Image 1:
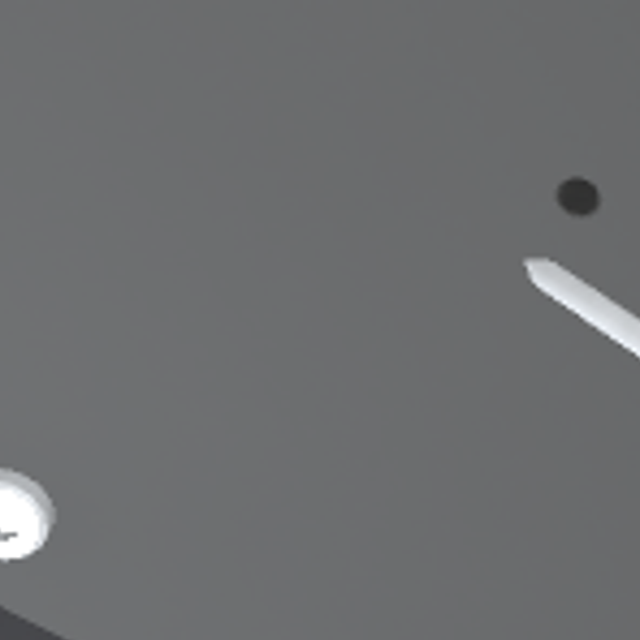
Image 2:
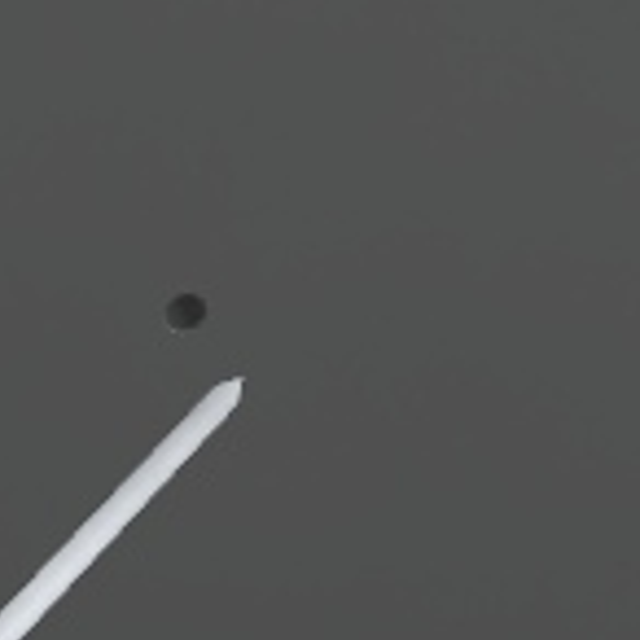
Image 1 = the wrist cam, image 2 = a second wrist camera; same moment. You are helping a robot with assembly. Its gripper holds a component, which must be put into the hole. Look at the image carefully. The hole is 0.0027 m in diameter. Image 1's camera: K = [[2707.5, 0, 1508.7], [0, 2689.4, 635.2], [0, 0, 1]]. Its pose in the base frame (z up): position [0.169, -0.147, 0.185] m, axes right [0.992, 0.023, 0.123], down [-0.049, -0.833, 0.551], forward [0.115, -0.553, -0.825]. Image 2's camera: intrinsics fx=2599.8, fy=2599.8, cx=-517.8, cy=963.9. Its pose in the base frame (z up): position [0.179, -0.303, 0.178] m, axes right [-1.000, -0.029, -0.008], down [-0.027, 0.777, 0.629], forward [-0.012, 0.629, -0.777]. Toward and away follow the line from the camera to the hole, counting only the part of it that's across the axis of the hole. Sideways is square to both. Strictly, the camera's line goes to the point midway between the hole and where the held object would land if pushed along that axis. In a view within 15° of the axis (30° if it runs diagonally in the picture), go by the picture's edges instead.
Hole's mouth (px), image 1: (578, 197)
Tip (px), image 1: (527, 262)
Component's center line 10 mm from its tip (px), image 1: (594, 307)
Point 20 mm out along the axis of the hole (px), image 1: (527, 330)
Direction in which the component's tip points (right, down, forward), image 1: [-0.66, -0.38, 0.65]
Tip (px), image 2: (240, 379)
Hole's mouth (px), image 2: (185, 314)
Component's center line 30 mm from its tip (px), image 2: (46, 586)
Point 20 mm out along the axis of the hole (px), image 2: (248, 449)
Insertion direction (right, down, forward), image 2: [0.01, -0.63, 0.78]
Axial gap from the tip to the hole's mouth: 10 mm
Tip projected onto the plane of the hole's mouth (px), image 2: (209, 314)
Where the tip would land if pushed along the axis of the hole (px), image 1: (553, 198)

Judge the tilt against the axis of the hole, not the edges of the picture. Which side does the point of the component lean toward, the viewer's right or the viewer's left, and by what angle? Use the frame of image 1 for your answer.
The viewer's left, 28°

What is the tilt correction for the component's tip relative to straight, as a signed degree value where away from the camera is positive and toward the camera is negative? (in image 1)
-21°

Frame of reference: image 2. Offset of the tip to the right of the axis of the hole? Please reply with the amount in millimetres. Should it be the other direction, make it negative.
1

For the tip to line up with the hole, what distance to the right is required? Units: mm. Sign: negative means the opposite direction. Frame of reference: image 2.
-1
